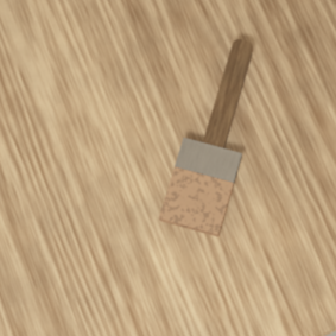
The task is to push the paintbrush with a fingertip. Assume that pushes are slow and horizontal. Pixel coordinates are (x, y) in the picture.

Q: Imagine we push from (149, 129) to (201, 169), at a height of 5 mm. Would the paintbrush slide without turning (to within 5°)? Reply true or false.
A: false
